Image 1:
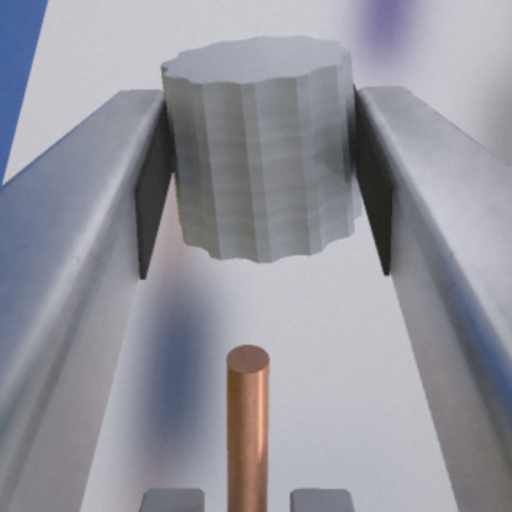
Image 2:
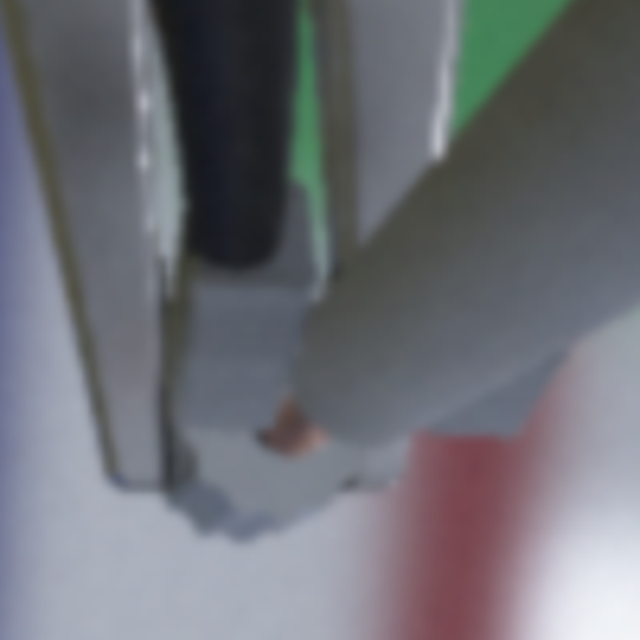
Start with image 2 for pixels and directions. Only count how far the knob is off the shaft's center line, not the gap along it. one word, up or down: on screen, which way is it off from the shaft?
up
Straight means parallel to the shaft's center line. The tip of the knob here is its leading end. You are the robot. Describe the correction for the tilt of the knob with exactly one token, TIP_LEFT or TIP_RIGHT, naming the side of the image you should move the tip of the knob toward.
TIP_LEFT
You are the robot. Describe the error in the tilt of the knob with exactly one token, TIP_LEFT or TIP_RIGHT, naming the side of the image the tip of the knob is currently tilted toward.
TIP_RIGHT
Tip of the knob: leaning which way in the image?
Right
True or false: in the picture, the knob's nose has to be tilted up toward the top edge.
False
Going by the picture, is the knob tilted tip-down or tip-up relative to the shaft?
tip-up
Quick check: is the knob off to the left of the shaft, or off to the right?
It's off to the right.
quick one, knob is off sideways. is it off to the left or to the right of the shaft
to the right
